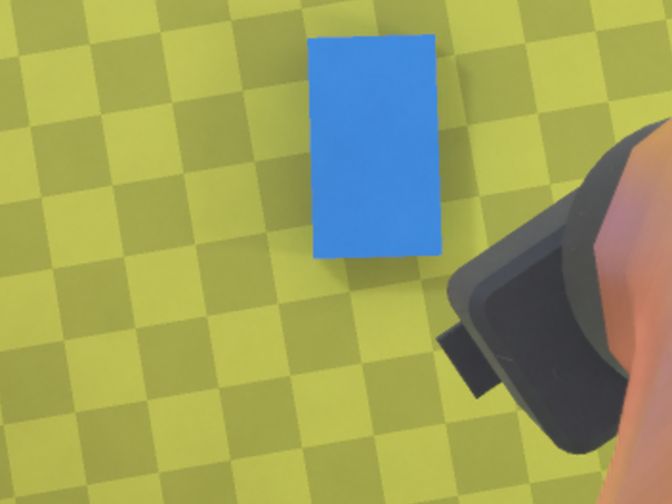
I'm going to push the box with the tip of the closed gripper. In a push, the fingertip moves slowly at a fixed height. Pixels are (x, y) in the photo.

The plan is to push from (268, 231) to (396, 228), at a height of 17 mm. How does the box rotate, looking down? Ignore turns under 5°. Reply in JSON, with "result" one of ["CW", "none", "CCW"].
{"result": "CCW"}
